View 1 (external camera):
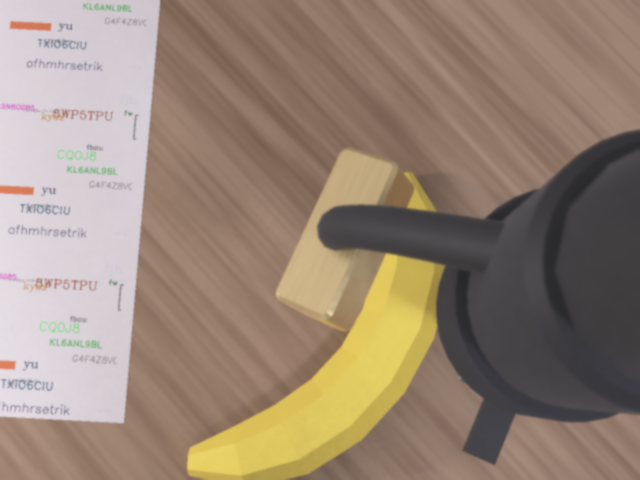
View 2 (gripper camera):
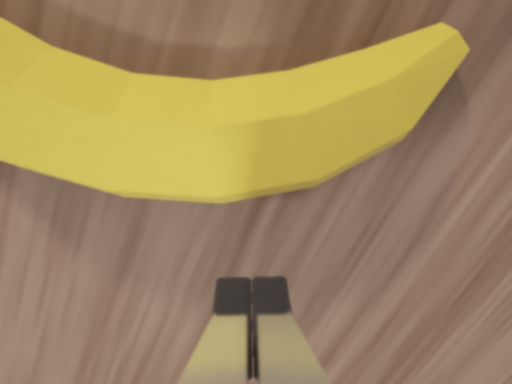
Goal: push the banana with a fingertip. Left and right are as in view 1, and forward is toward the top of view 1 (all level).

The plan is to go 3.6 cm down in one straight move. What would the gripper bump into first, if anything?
Nothing
